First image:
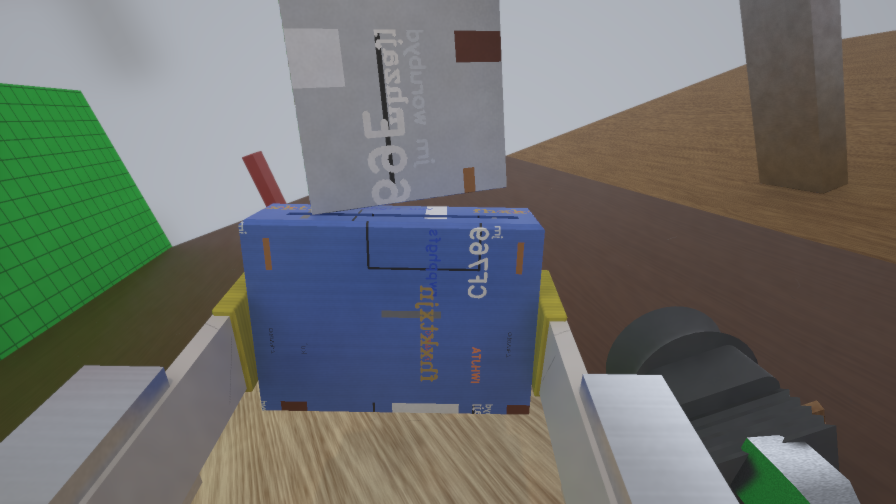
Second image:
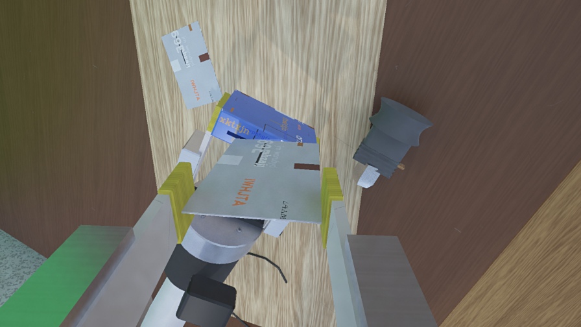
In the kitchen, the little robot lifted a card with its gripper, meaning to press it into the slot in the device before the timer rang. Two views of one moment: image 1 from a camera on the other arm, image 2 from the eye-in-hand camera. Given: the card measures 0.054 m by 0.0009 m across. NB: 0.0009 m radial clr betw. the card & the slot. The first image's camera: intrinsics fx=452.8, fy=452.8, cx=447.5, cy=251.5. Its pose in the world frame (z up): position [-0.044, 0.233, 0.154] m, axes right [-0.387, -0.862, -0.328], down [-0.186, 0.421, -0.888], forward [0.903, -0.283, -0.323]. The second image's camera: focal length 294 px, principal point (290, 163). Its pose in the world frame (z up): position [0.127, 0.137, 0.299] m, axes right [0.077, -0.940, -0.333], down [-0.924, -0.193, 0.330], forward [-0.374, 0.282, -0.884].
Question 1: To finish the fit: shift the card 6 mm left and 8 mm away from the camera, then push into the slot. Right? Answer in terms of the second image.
Not yet. Tilt the card's back end 4° right and 4° away from the camera, pivoting on its leading end. Turn it 25° clockwise, as seen from its back end. Then make that move, and push it straight in.

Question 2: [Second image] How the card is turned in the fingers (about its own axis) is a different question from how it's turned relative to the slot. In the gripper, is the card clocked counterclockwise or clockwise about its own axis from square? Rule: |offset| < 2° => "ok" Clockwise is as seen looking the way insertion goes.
ok
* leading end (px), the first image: (417, 199)
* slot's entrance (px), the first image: (403, 215)
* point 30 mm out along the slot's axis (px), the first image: (401, 83)
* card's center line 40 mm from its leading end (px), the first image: (402, 33)
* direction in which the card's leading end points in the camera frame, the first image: [0.07, 0.96, 0.27]
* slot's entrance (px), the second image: (266, 150)
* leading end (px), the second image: (276, 141)
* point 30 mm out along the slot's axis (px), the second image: (262, 173)
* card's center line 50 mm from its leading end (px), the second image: (264, 175)
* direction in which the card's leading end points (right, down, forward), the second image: [0.07, -0.40, 0.91]
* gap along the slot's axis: 2 mm
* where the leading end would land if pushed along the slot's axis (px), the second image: (276, 140)
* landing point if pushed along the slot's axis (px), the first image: (417, 207)
